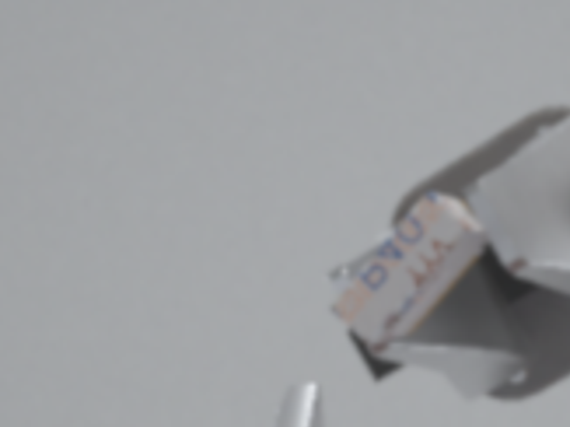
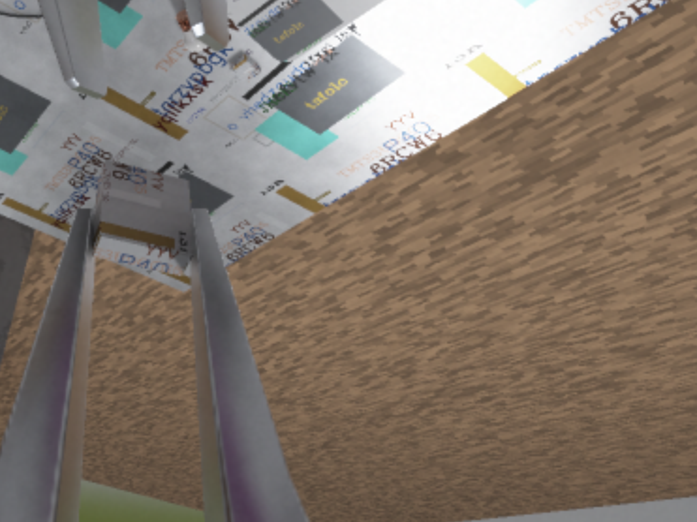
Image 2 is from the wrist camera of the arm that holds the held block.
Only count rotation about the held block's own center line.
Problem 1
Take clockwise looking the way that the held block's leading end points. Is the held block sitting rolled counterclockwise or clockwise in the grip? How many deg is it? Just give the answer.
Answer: 18° clockwise

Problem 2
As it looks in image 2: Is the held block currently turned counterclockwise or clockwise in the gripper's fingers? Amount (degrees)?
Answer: 18° clockwise

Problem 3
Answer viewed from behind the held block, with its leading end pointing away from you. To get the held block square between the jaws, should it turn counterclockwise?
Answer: yes

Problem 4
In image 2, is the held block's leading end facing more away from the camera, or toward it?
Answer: away

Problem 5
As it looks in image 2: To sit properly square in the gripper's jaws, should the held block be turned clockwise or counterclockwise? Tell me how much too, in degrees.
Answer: 18° counterclockwise
